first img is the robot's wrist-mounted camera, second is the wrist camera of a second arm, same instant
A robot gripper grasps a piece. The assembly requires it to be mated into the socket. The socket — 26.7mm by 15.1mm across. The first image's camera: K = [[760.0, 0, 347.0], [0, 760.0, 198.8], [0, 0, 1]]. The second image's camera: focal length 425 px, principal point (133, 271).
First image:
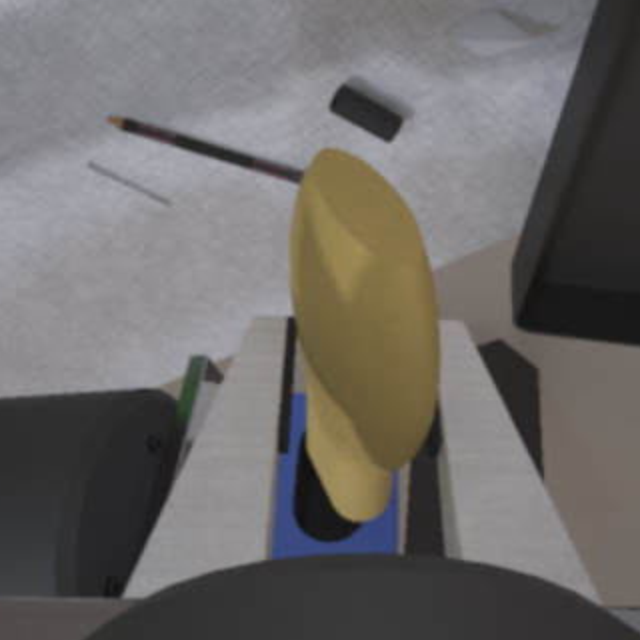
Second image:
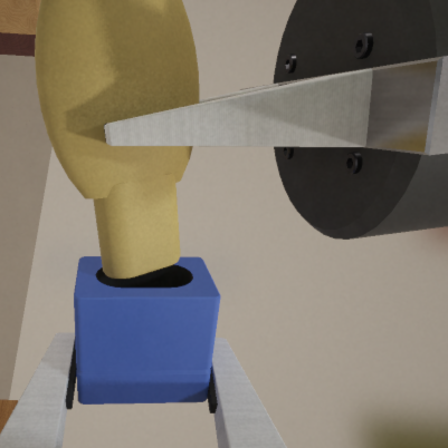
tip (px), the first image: (347, 470)
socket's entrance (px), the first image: (332, 474)
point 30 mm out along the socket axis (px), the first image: (318, 399)
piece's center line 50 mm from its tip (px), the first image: (358, 298)
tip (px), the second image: (142, 265)
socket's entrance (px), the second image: (144, 274)
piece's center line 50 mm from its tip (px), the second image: (123, 69)
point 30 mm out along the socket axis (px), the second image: (149, 164)
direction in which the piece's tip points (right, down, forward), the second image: [0.10, 0.93, 0.36]
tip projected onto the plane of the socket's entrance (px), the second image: (142, 269)
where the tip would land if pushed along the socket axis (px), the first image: (347, 473)
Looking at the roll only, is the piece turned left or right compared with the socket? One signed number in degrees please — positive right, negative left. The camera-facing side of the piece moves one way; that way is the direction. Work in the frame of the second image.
28
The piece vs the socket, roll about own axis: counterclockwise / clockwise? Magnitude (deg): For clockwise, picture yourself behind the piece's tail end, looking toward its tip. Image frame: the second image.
counterclockwise, 28°
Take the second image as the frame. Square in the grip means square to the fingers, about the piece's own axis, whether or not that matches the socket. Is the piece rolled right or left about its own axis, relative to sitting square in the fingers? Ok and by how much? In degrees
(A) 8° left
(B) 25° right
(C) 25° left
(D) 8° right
B
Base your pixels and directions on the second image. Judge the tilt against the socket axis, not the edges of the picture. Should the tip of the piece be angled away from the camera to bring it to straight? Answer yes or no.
yes
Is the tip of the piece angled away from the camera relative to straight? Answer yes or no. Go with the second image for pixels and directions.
no
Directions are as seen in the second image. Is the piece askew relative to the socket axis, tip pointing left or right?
right
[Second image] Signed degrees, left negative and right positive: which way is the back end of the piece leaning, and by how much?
-7°
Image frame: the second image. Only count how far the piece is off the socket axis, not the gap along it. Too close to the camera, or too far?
Too far.
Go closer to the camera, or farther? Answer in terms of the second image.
Closer.
